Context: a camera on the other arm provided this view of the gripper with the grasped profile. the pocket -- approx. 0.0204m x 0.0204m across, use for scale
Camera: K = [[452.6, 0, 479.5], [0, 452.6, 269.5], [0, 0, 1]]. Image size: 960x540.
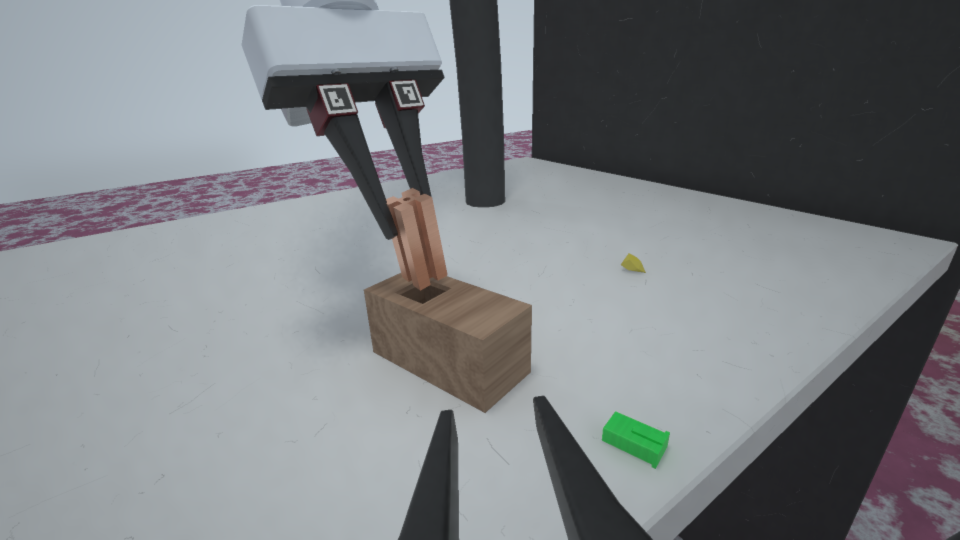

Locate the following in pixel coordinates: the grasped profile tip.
(424, 276)
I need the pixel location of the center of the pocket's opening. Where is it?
(423, 290)
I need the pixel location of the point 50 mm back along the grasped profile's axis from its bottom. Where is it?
(407, 201)
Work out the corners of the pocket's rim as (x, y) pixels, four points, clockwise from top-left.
(399, 292), (423, 280), (447, 288), (422, 301)
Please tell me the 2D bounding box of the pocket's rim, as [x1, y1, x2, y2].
[399, 280, 447, 301]
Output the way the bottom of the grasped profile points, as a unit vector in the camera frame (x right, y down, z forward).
[0.12, 0.82, 0.56]
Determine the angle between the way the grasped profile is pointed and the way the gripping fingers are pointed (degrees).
36 degrees
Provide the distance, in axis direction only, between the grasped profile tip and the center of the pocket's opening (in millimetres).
8 mm
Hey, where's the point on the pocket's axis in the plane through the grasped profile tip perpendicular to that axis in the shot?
(422, 279)
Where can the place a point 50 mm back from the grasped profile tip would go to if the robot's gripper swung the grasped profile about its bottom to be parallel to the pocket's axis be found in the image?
(417, 195)
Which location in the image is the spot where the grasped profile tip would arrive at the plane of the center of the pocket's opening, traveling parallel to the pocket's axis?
(425, 287)
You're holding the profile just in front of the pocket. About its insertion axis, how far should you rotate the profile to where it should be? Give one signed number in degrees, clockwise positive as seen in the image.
-12°
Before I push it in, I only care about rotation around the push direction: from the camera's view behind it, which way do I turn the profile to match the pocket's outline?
Counterclockwise
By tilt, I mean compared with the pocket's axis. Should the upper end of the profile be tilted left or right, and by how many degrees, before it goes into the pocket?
Right, 7 degrees
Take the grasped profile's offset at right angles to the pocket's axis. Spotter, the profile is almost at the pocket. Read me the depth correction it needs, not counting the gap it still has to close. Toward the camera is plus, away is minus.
+4 mm
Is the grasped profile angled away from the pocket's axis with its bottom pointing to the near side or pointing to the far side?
far side
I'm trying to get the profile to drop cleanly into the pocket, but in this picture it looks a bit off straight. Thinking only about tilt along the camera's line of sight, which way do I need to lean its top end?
Away from the camera
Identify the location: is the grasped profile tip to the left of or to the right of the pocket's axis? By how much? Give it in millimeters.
right, 2 mm
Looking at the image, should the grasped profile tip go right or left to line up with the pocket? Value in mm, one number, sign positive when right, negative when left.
-2
